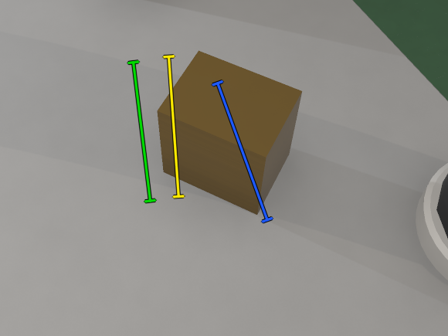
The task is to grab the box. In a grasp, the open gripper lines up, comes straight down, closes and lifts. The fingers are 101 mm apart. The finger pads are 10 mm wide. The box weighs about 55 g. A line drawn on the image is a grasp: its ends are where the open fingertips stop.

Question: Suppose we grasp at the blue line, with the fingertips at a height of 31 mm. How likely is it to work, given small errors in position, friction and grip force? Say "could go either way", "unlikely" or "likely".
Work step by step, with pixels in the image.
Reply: Open fingertips: (217, 83) and (267, 219)
Way in: clear.
The fingers overlap it by 36 mm from their tips.
Width at the pads: 71 mm
Once gripped, the pads press on it about 10° from head-on.
Weight: about 55 g
Center of mass: (228, 134), 7 mm horizontally from the middle of where it's gripped
The pads can hold that.
Answer: likely
